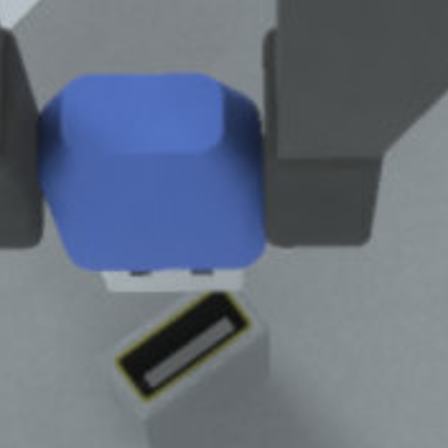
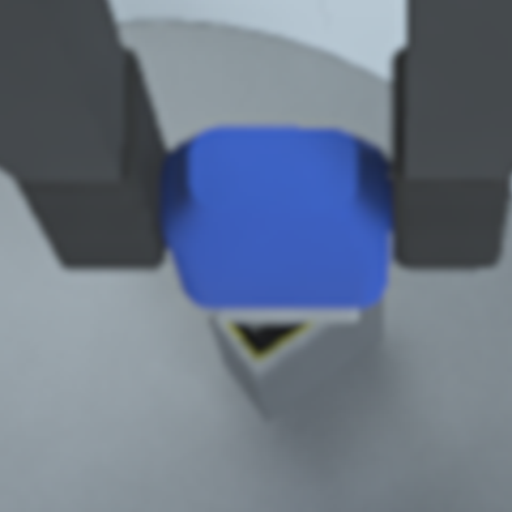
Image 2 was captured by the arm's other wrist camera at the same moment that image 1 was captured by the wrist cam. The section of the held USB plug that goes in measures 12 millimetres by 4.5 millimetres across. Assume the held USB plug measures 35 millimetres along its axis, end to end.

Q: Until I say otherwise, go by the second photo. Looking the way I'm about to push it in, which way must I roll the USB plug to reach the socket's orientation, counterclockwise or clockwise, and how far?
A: Counterclockwise, 36°.
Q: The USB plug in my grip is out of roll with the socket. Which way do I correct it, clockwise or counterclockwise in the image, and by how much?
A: Counterclockwise, by 36°.
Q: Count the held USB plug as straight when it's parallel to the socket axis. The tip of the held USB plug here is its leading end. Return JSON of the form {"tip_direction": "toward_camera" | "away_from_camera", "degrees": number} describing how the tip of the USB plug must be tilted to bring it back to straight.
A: {"tip_direction": "toward_camera", "degrees": 2}
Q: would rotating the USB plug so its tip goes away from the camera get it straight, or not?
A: no
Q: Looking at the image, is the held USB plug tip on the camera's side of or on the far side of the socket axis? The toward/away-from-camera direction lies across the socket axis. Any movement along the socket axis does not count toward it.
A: camera's side
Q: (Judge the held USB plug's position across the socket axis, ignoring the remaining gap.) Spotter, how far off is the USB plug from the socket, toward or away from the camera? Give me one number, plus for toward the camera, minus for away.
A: +3 mm
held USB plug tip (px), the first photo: [175, 267]
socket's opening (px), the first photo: [183, 342]
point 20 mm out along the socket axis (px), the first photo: [173, 283]
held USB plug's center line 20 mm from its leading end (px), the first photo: [158, 187]
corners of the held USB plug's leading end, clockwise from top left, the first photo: [108, 244], [243, 243], [243, 291], [108, 293]
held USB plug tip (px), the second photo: [289, 297]
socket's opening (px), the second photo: [295, 301]
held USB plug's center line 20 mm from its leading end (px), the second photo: [281, 230]
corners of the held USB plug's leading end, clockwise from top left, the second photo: [220, 272], [358, 272], [358, 322], [219, 322]
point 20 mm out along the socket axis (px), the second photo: [283, 234]
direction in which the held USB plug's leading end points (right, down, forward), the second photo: [-0.04, 0.19, 0.98]
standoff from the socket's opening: 13 mm
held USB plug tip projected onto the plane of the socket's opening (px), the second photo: [296, 337]
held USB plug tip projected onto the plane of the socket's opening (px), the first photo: [182, 307]
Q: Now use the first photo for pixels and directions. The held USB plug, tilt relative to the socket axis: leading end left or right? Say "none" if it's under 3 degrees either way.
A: none
